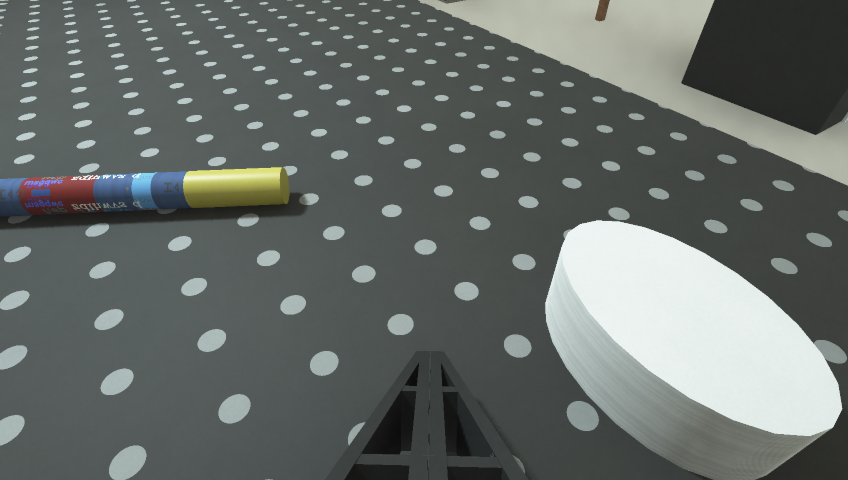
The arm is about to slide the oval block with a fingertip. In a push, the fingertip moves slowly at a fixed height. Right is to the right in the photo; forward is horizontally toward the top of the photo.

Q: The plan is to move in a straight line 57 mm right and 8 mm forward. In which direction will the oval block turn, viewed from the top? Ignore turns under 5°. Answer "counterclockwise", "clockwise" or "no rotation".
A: no rotation

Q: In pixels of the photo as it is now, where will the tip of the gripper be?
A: [621, 346]

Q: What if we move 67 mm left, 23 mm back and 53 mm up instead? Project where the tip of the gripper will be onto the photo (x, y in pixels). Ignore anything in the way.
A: [28, 321]

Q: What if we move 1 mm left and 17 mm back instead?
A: [427, 429]
